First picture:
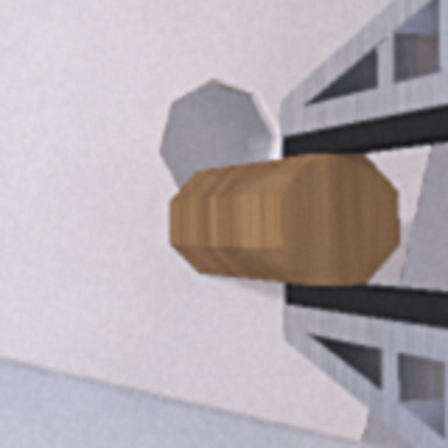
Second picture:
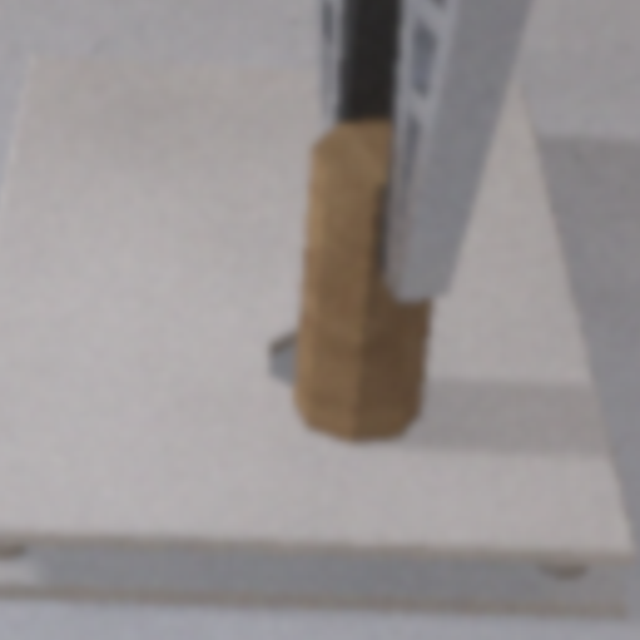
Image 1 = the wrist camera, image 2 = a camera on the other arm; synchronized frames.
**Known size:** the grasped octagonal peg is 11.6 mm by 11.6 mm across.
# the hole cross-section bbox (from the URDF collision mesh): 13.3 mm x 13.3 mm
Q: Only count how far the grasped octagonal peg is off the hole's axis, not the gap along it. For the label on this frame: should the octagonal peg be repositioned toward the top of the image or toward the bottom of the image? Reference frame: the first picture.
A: Top
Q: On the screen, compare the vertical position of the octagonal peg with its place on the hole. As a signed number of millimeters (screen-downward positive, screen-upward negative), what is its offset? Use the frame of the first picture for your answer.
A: +8.6 mm
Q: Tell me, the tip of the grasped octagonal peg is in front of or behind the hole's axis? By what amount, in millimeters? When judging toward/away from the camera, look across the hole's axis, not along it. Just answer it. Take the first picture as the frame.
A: 1.5 mm in front
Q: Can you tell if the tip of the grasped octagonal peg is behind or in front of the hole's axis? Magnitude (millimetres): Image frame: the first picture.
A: 1.5 mm in front
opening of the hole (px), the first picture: (221, 144)
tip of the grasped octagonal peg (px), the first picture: (218, 222)
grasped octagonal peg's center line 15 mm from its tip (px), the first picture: (276, 220)
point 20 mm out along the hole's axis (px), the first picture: (304, 128)
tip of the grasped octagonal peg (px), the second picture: (357, 408)
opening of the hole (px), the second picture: (336, 360)
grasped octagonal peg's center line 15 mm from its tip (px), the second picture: (369, 274)
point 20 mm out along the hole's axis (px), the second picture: (351, 184)
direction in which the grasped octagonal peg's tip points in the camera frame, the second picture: [-0.09, 0.85, 0.52]
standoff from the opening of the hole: 0.2 mm
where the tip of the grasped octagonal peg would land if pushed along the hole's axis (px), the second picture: (357, 409)
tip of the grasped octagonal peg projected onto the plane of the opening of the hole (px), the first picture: (217, 222)
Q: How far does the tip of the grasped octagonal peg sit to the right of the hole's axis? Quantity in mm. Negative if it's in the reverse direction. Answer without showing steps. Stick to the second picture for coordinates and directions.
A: +2.4
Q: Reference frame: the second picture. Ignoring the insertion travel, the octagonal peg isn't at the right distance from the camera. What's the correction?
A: Move it farther from the camera.
